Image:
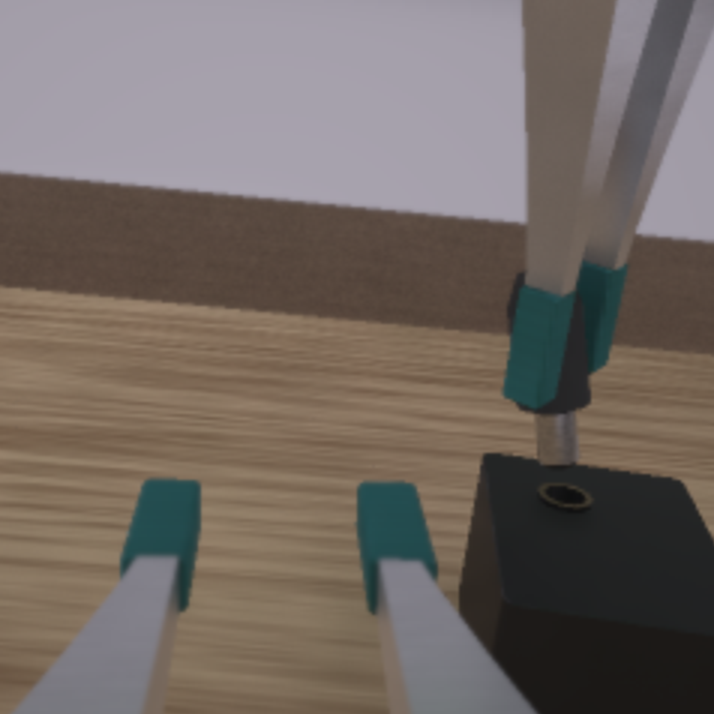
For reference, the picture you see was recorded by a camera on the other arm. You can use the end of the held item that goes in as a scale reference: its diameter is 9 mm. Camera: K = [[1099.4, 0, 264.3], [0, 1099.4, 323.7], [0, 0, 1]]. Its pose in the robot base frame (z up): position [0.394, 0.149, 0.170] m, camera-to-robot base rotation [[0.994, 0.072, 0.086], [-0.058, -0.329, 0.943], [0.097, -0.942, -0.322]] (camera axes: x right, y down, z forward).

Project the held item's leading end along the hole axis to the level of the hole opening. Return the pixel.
[551, 506]
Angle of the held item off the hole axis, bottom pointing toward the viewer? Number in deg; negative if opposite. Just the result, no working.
3
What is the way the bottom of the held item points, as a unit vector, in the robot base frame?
[0.23, -0.15, -0.96]
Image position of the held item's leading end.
[559, 464]
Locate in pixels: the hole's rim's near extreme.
[563, 503]
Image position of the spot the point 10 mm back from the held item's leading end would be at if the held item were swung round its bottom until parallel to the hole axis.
[568, 422]
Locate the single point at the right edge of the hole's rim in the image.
[586, 499]
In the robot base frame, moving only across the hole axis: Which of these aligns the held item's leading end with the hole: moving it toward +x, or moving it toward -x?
+x
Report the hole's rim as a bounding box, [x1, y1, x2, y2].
[544, 485, 586, 504]
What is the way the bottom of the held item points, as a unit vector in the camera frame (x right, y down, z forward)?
[0.14, 0.97, 0.19]
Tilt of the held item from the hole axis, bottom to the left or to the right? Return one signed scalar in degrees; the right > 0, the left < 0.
16
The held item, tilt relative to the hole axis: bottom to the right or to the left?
Right
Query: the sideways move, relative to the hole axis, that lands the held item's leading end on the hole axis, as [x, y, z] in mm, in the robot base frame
[5.2, 6.0, 0.0]
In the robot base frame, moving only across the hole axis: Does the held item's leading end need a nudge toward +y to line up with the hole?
Yes
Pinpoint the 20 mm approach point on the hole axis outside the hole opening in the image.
[582, 414]
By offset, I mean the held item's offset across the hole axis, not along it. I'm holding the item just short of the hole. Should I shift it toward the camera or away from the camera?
I should shift it away from the camera.
